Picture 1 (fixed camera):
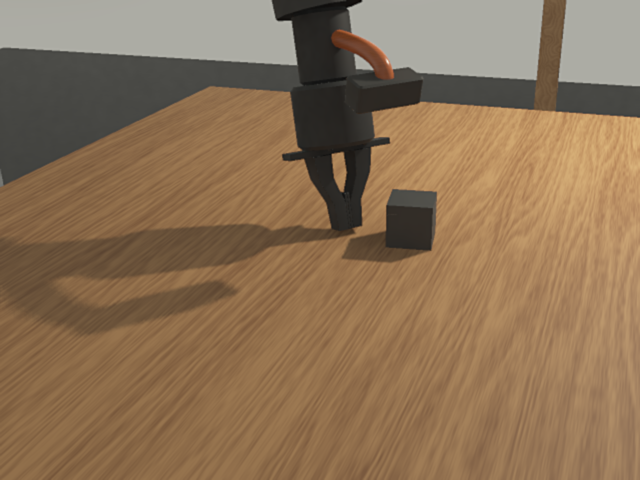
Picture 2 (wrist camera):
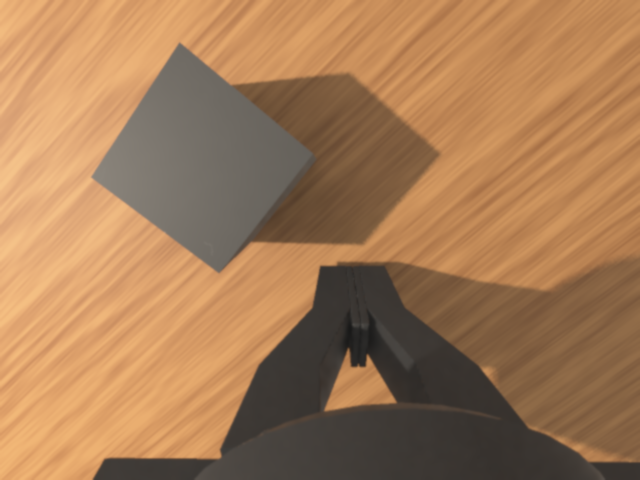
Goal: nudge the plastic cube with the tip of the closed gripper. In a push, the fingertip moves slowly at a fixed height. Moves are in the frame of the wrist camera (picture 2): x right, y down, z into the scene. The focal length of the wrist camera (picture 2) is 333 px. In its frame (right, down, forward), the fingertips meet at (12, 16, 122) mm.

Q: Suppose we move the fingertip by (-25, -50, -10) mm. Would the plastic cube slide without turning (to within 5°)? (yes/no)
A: no

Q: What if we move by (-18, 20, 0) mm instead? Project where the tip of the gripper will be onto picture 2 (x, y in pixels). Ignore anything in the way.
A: (302, 339)
